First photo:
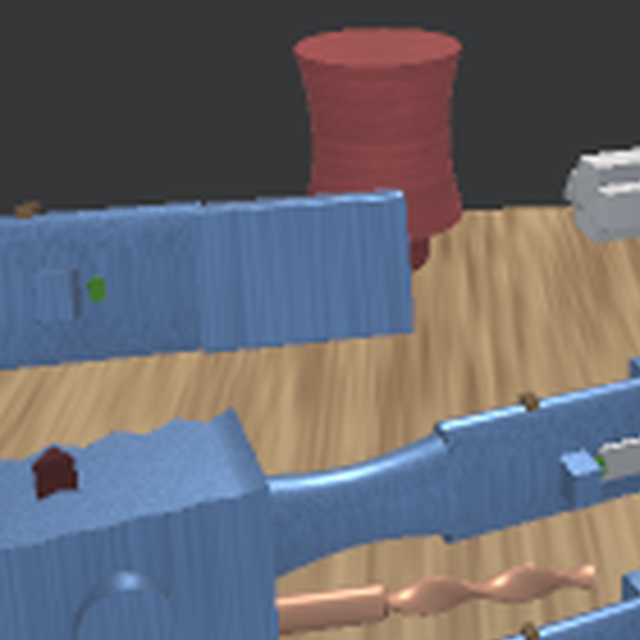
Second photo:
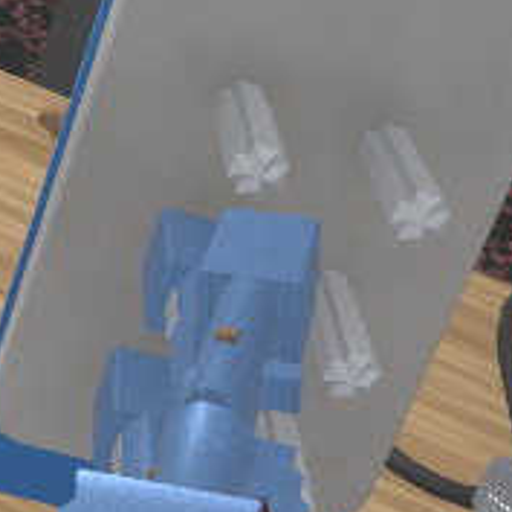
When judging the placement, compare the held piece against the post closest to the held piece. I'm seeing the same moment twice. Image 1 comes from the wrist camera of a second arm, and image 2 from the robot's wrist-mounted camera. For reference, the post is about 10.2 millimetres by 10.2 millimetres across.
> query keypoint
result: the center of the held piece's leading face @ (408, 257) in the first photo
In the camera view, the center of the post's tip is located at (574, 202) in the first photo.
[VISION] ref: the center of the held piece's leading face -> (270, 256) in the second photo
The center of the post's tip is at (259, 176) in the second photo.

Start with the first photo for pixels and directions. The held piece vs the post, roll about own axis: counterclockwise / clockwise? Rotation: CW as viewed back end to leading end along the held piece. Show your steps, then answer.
Across its leading end, its midline runs from (403, 190) to (413, 324)
Matched to the post, that would run from (404, 194) to (412, 318)
So it's rolled about 17° counterclockwise
=> counterclockwise
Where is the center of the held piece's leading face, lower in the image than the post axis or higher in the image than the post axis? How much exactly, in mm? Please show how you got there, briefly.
Leading end at (408, 257), post at (574, 202)
Gap along the axis ≈ 22.0 mm
Pushed straight on, it lands at (576, 230)
Its miss has a component of 28.4 px toward the bottom of the picture
Scale that way ≈ 7.88 px/mm
Offset = 28.4 / 7.88 = 3.6 mm
=> 3.6 mm lower
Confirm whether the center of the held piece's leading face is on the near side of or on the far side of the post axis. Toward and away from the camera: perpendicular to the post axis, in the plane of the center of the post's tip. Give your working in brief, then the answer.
The first photo: leading end at (408, 257), post at (574, 202)
The second photo: leading end at (270, 256), post at (259, 176)
Let g be the gap along the axis, d the offset away from the first photo's camera, and s the offset downward in the first photo
s ≈ 3.6 mm
In the first photo it looks 20.5 mm out along the axis: 0.92 g + 0.39 d = 20.5
In the second photo it looks -1.4 mm across the axis (right is positive): -0.99 d - 0.17 s = -1.4
Solving: g = 21.9 mm, d = 0.8 mm
=> far side
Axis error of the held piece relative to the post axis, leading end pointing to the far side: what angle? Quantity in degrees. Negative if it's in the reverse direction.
-15
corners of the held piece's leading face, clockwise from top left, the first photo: (402, 188), (405, 193), (415, 334), (411, 315)
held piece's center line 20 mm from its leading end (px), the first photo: (232, 273)
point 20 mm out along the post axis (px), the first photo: (422, 225)
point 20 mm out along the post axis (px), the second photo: (272, 230)
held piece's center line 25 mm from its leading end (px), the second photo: (245, 333)
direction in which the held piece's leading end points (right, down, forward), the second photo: [0.26, -0.26, 0.93]
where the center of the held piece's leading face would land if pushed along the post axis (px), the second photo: (255, 195)
